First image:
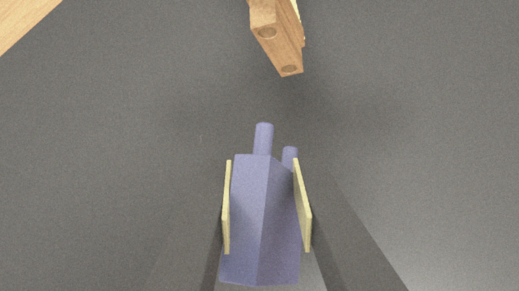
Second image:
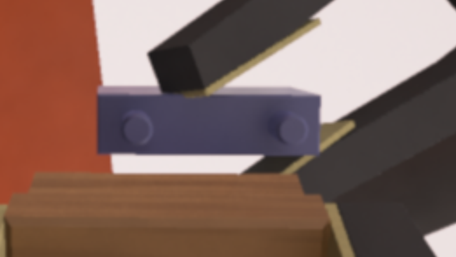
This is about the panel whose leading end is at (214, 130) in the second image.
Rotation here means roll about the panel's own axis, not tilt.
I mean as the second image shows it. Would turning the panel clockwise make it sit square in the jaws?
No
